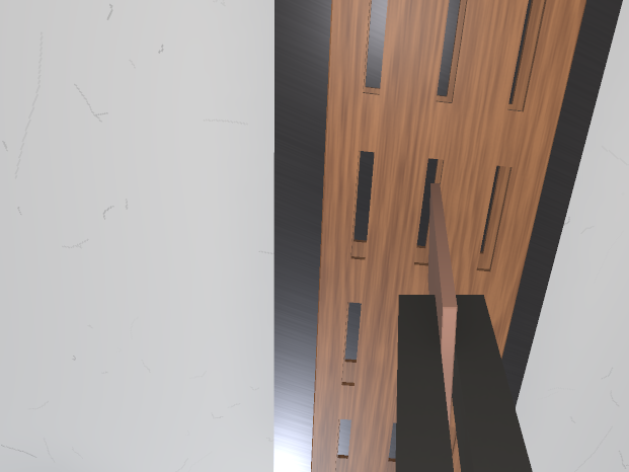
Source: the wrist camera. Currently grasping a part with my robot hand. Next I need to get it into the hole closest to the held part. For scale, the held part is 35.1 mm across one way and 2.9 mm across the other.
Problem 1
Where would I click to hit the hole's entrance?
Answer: (428, 214)
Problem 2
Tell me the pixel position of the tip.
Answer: (433, 233)
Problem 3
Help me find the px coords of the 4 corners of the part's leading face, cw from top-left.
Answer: (430, 183), (439, 183), (436, 279), (428, 279)
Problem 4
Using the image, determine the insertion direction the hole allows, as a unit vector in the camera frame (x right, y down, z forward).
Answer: [-0.02, -0.46, 0.89]
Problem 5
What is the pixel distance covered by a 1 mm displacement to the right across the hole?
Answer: 3.0
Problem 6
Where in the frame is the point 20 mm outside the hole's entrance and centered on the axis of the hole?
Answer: (432, 236)
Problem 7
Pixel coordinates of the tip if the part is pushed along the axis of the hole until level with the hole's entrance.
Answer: (432, 230)
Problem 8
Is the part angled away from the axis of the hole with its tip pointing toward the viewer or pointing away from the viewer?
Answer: toward
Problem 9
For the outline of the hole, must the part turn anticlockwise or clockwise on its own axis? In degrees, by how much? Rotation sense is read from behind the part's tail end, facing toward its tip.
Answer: 6° clockwise
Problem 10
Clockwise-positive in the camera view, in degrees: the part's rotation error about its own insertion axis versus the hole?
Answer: -6°
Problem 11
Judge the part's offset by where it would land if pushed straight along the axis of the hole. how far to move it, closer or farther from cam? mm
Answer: closer, 5.9 mm
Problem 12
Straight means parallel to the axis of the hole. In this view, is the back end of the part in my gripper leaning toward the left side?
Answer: Yes
